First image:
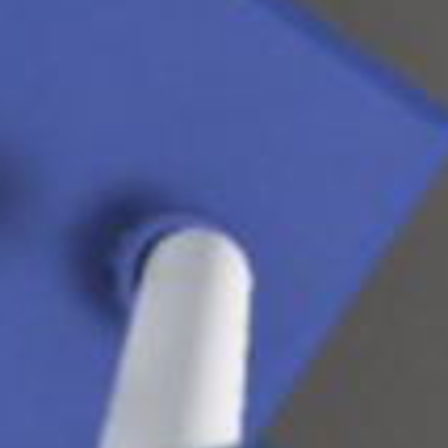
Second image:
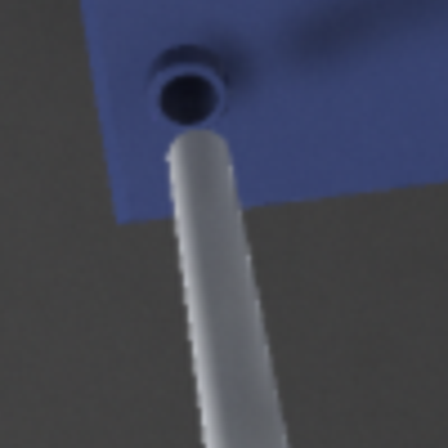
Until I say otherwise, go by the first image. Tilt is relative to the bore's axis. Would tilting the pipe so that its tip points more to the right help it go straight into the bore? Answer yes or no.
no

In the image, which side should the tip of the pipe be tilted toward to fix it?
Left

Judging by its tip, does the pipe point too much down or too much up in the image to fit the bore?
up
